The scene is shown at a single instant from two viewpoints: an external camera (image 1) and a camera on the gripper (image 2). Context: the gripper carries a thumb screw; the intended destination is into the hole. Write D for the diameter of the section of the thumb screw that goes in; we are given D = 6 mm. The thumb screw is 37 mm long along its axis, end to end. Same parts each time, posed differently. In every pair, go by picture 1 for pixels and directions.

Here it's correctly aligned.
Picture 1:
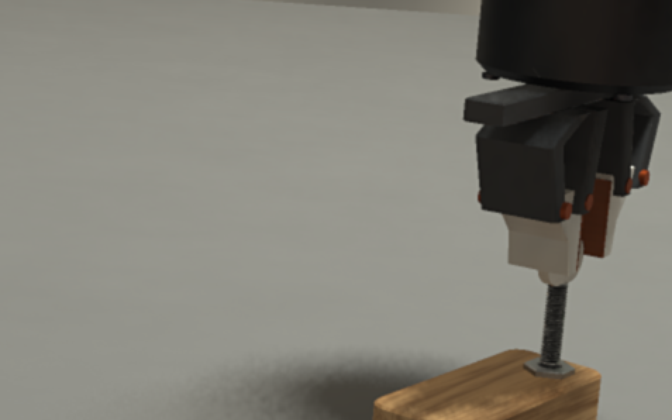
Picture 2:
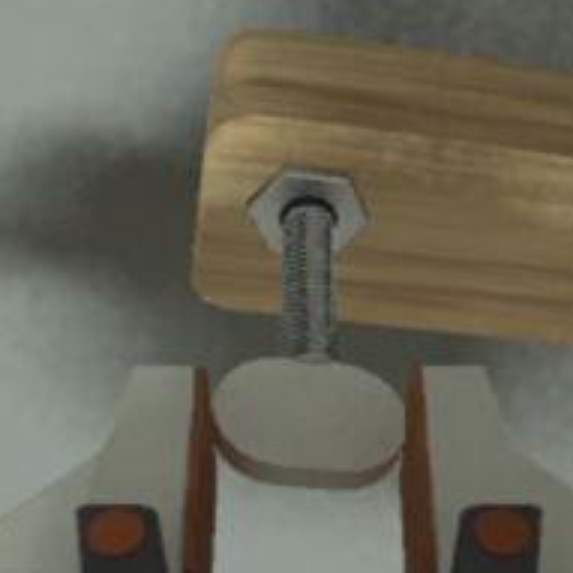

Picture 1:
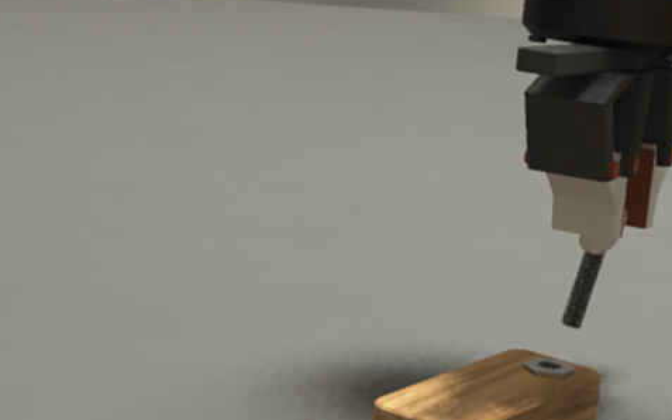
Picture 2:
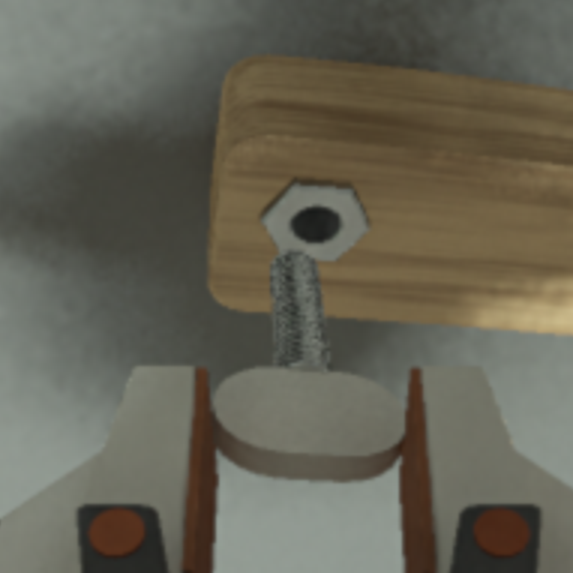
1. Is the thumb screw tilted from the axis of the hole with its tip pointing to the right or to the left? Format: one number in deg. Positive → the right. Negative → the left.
-12

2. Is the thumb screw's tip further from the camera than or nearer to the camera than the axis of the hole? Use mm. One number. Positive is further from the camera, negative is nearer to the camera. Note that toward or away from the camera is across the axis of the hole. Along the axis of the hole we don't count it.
1.9

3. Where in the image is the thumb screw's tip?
(570, 324)

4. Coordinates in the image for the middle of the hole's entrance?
(549, 364)

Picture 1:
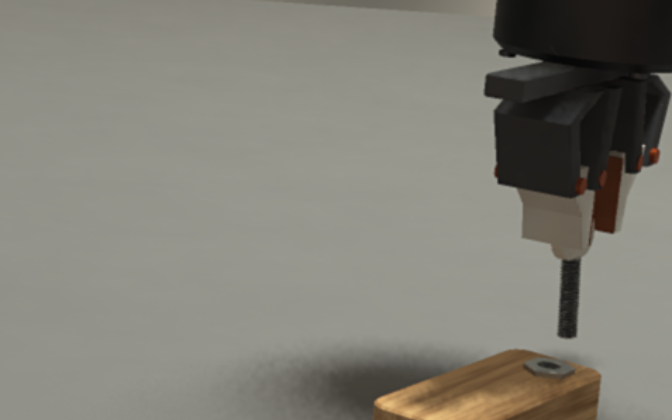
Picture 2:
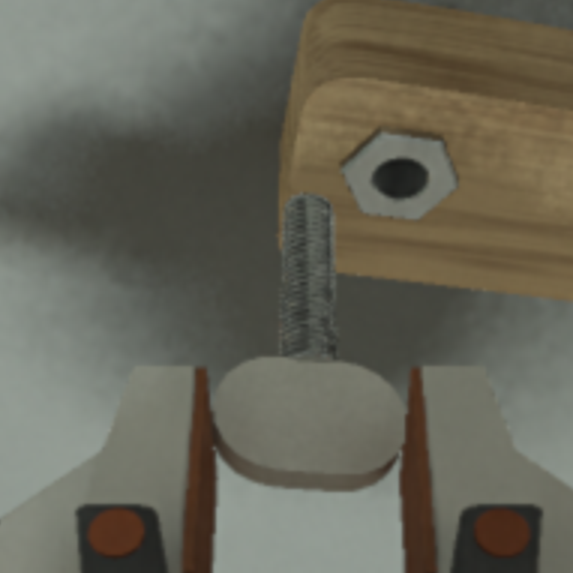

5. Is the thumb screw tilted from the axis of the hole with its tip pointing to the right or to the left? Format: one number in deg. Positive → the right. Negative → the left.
3

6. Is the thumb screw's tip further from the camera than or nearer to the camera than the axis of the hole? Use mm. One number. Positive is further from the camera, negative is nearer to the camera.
10.2

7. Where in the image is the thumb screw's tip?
(567, 336)

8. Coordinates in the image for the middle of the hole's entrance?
(549, 364)

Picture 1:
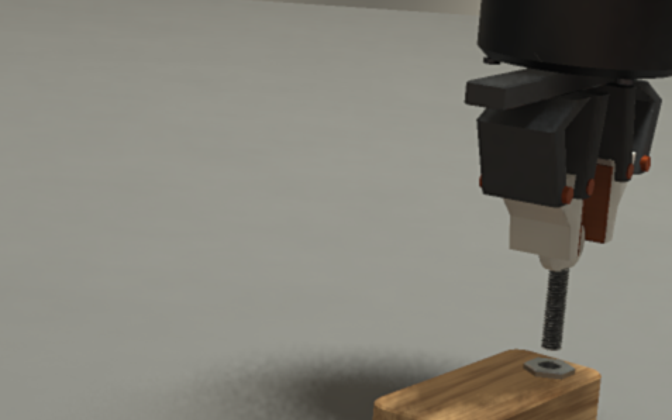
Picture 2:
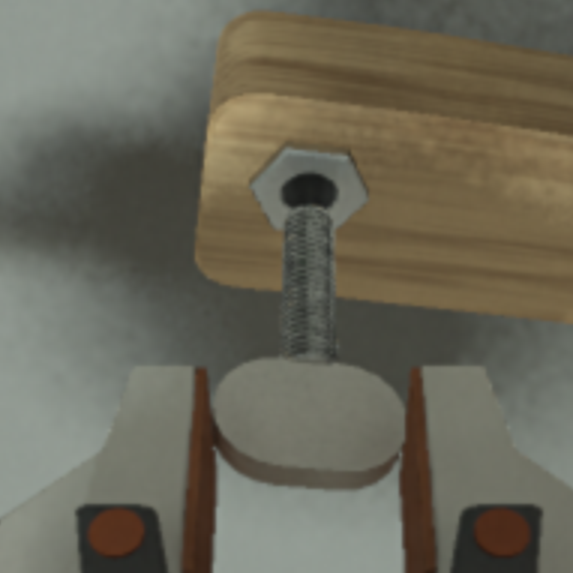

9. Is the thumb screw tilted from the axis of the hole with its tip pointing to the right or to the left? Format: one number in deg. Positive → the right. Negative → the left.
0

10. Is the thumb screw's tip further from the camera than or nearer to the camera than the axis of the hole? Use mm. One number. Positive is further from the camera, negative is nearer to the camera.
0.1

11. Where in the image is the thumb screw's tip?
(551, 347)

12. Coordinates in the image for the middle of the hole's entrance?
(549, 364)

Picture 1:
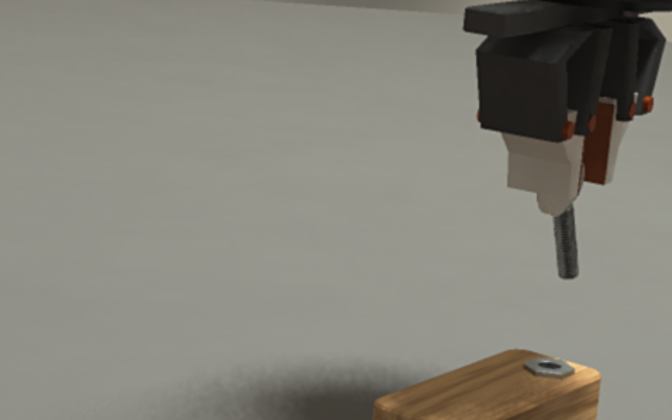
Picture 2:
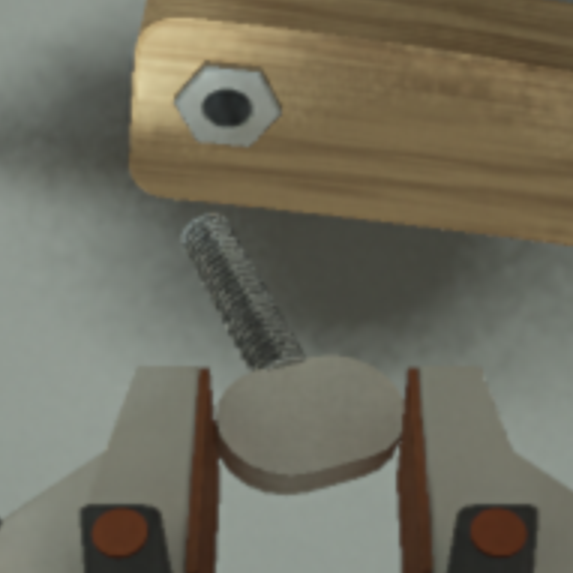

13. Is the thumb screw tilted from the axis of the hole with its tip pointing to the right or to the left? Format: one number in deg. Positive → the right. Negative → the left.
9

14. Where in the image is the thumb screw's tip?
(568, 274)

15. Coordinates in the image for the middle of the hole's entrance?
(549, 364)

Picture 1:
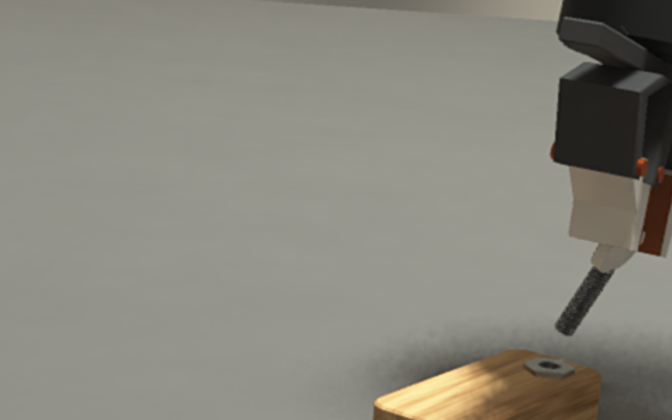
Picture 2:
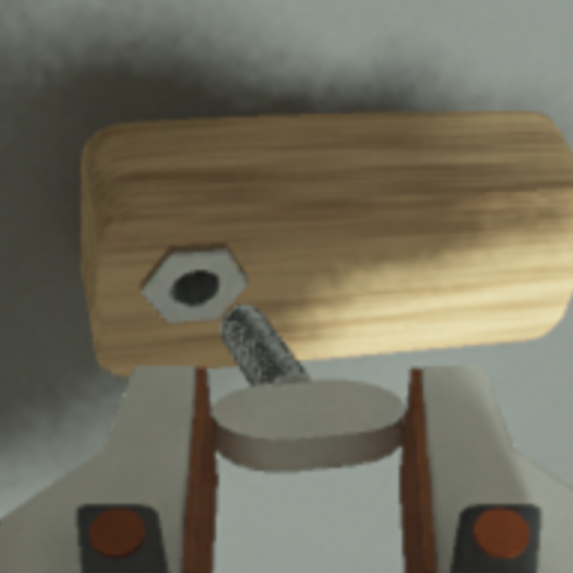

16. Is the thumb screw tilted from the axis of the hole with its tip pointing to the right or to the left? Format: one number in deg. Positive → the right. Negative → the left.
-24

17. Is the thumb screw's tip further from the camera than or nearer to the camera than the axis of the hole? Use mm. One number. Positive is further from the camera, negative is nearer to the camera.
-5.2

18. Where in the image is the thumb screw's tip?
(563, 330)

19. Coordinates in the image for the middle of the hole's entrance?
(549, 364)
